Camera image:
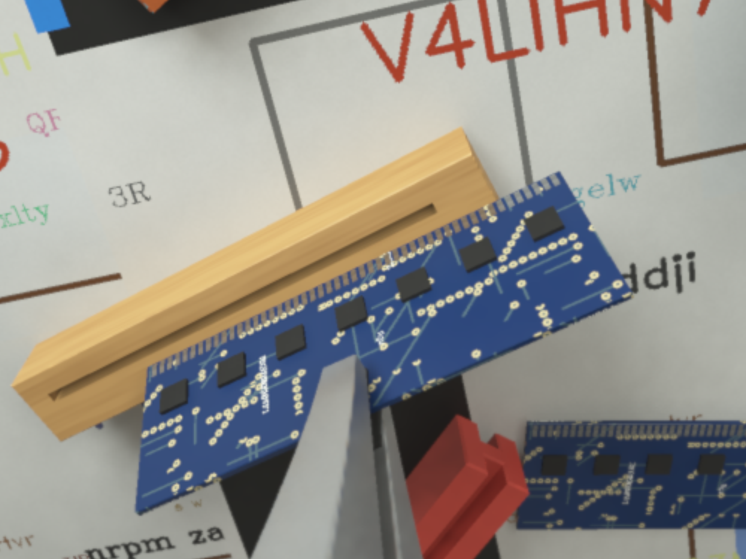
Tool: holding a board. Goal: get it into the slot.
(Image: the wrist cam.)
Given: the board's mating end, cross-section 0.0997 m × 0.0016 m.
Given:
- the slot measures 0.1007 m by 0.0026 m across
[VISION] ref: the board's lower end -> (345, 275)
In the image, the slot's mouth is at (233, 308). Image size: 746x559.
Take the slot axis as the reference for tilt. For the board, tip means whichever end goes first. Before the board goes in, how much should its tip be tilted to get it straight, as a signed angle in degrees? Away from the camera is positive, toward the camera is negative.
+11°
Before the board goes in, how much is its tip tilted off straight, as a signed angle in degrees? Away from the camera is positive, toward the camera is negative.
-11°
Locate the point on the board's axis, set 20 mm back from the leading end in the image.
(358, 342)
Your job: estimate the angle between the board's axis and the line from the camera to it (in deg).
42
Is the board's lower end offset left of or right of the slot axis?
right
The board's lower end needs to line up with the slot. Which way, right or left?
left
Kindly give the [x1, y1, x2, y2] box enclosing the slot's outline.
[53, 206, 430, 399]
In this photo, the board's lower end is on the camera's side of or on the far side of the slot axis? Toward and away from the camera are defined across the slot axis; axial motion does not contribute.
camera's side
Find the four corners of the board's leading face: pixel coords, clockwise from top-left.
(157, 361), (547, 175), (549, 181), (161, 365)
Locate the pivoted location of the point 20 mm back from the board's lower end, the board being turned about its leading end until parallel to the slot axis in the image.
(344, 326)
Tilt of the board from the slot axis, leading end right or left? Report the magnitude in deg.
9 deg left
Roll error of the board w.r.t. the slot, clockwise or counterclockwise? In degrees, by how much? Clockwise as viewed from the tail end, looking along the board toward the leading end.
1 deg clockwise
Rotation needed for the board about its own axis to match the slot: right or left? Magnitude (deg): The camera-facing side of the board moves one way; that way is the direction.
1 deg left
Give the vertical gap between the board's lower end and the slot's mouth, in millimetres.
2.9
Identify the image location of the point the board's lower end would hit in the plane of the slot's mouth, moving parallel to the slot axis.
(345, 268)
